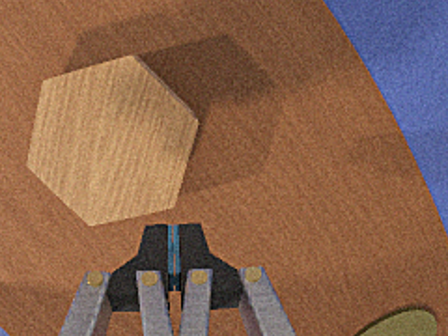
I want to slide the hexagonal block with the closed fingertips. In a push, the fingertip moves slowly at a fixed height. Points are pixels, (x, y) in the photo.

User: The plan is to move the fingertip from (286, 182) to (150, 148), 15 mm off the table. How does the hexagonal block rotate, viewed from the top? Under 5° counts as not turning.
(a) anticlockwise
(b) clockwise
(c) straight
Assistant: c

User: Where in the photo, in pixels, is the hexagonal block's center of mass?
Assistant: (112, 139)

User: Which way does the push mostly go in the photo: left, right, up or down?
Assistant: left
